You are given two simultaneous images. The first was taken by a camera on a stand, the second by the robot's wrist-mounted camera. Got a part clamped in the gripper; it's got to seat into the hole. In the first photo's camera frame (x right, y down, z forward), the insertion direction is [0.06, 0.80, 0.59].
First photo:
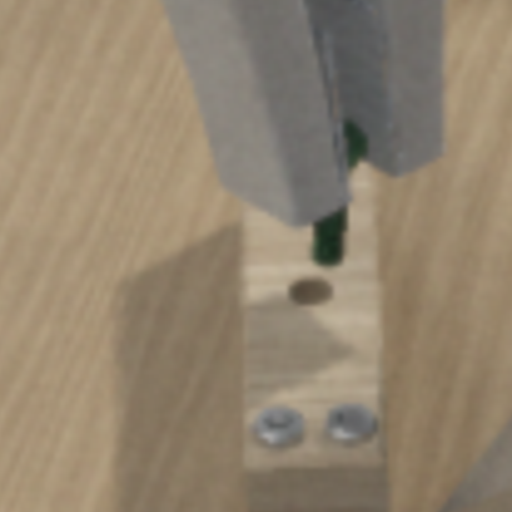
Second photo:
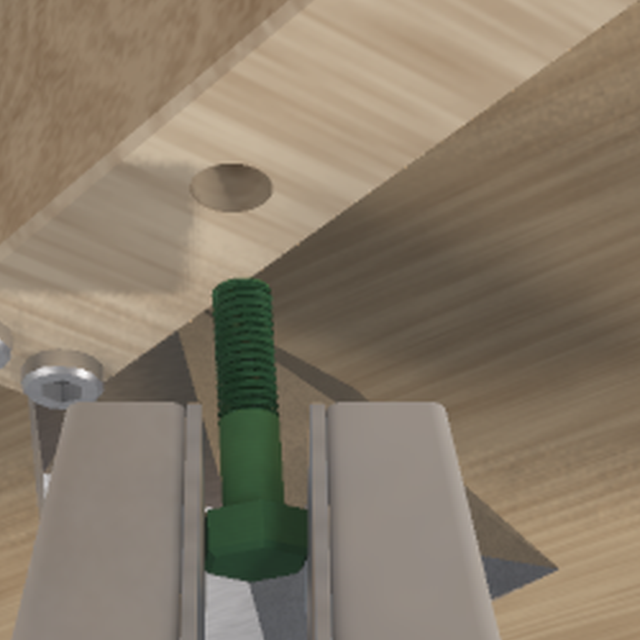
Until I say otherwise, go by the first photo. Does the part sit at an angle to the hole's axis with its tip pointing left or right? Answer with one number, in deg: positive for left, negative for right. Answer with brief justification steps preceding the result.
Tip at (327, 258)
10 mm back along its center line: (332, 193)
If it were straight, that would be at (323, 190)
The difference has a component of 9.0 px right
At about 8.61 px/mm, that's 9.0 / 8.61 = 1.0 mm
Its tail end leans asin(1.0 / 10) = 6° that way, so its tip points left
Answer: 6
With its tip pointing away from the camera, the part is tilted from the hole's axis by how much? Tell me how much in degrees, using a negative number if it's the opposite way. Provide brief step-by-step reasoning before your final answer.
If it were straight, the part would be seen about 53° from end-on
It's seen about 50° from end-on
Its tail end leans 53 - 50 = 3° closer to the camera, so its tip points farther from the camera
Answer: 3
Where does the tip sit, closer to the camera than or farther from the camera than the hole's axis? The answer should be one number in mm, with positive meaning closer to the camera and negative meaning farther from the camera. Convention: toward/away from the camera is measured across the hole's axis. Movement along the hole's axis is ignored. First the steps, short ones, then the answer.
The first photo: tip at (327, 258), hole at (310, 291)
The second photo: tip at (241, 290), hole at (231, 188)
Let g be the gap along the axis, d the offset away from the first photo's camera, and s the offset to the right in the first photo
s ≈ 2.2 mm
In the first photo it looks 3.9 mm out along the axis: 0.79 g + 0.61 d = 3.9
In the second photo it looks 6.6 mm out along the axis: 0.81 g - 0.48 d + 0.35 s = 6.6
Solving: g = 6.2 mm, d = -1.7 mm
Answer: 1.7
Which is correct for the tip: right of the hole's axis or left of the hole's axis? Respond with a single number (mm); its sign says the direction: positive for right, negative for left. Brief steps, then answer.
Tip at (327, 258), hole at (310, 291)
Gap along the axis ≈ 6.2 mm
Pushed straight in, it lands at (329, 299)
Its miss has a component of 18.6 px right
Scale that way ≈ 8.48 px/mm
Offset = 18.6 / 8.48 = 2.2 mm
Answer: 2.2
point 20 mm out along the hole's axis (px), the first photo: (302, 157)
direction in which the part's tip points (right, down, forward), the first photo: [-0.04, 0.78, 0.63]
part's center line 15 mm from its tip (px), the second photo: (253, 505)
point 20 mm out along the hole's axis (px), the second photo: (228, 456)
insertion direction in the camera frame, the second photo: [0.00, -0.82, 0.57]
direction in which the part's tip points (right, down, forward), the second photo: [-0.05, -0.87, 0.48]
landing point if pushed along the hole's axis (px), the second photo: (242, 212)
